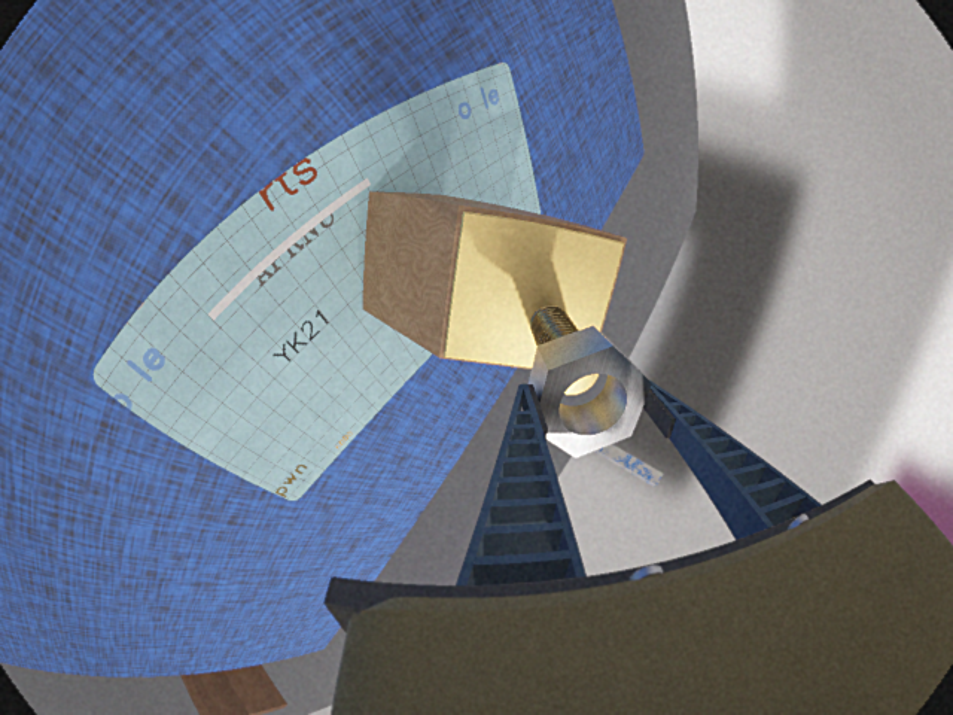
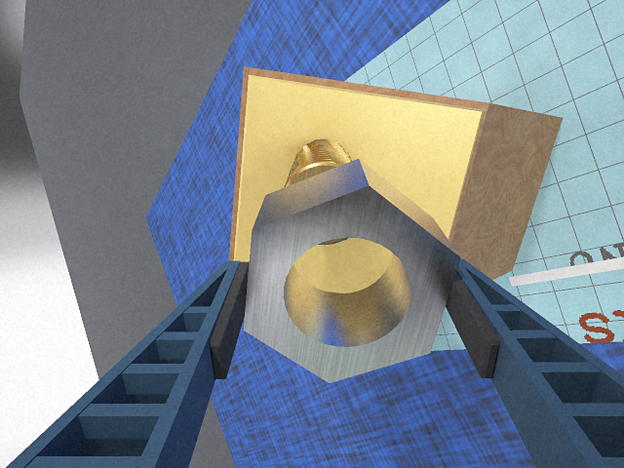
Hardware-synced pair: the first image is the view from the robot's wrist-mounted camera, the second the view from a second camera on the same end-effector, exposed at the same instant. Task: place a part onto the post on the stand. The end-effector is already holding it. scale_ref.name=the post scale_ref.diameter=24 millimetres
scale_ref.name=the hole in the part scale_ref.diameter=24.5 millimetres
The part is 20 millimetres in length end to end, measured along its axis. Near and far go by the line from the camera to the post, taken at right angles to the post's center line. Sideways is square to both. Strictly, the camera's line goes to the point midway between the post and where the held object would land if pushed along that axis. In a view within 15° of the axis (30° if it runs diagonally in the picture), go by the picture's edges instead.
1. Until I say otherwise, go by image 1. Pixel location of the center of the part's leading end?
[578, 378]
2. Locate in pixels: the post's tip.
[575, 373]
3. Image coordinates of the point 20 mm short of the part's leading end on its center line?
[593, 405]
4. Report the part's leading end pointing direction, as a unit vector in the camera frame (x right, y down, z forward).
[-0.02, -0.40, 0.92]
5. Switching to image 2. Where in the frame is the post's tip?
[324, 205]
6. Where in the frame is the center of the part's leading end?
[341, 249]
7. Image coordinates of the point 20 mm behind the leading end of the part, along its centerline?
[346, 294]
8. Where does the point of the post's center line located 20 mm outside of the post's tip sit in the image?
[325, 229]
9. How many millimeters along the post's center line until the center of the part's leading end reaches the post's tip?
15 mm
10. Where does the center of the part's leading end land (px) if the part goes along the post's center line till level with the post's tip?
[339, 229]
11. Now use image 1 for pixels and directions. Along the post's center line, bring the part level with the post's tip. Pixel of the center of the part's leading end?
[568, 360]
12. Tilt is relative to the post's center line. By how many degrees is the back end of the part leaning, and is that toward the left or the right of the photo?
2°, toward the right.
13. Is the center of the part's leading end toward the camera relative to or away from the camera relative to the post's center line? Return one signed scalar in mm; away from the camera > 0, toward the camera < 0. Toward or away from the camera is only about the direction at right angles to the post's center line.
-8
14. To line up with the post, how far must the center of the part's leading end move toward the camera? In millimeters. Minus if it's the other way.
-8
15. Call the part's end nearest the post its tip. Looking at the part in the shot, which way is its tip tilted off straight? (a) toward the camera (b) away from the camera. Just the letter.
b
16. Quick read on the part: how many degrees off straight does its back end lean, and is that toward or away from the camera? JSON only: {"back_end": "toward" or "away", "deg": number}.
{"back_end": "toward", "deg": 4}
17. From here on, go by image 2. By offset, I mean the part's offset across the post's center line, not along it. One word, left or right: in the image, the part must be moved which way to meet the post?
left
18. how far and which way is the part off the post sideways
3 mm right
